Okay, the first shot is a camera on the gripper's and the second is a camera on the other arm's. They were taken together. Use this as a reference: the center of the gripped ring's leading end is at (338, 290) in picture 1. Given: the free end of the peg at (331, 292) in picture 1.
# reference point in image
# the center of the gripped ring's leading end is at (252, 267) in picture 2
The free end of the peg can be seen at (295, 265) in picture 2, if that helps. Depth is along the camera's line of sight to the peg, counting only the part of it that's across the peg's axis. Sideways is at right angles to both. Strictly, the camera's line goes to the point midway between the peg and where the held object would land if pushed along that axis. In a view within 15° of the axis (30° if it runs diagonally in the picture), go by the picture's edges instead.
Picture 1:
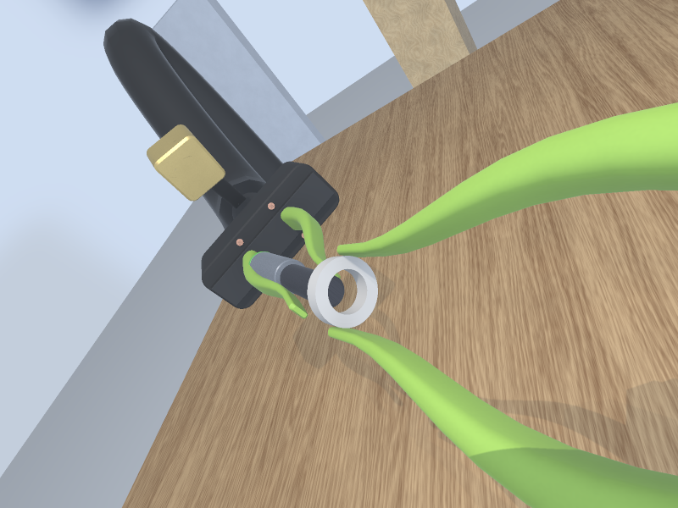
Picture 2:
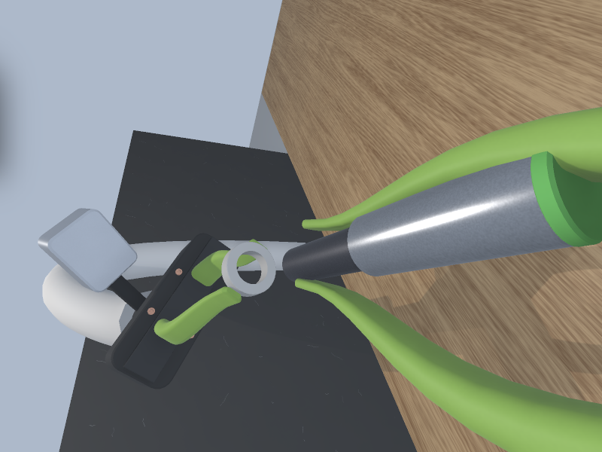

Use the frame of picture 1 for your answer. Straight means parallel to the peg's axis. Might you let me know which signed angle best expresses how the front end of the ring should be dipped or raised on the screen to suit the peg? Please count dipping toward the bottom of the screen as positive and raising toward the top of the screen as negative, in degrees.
-7°

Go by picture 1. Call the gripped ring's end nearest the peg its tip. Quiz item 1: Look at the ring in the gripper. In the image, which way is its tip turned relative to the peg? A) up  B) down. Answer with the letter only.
B

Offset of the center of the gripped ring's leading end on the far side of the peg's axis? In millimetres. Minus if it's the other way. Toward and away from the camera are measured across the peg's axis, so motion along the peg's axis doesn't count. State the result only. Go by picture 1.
-10.4

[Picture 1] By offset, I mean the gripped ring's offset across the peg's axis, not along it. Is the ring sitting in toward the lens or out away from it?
in
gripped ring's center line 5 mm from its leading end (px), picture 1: (345, 291)
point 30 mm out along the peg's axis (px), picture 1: (368, 306)
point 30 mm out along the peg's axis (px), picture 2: (267, 273)
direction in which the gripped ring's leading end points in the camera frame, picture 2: [0.53, -0.32, -0.79]
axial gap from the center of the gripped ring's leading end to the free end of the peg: 23.5 mm
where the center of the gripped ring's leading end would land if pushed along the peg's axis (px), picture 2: (273, 260)
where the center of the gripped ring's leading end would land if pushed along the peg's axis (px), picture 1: (312, 281)

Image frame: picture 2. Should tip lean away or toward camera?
toward

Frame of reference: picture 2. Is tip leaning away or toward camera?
away
